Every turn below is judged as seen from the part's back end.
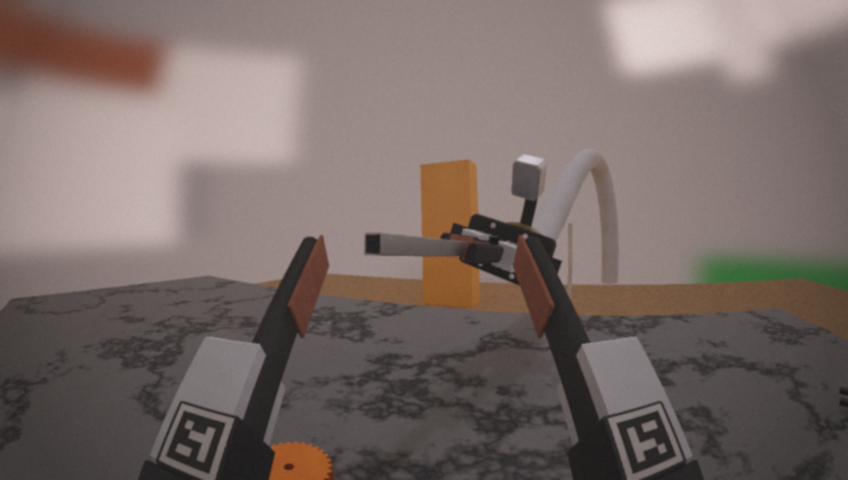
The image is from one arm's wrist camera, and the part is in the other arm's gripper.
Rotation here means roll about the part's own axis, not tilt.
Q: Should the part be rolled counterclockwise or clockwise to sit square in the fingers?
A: Counterclockwise
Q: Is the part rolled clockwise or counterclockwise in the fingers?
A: Clockwise
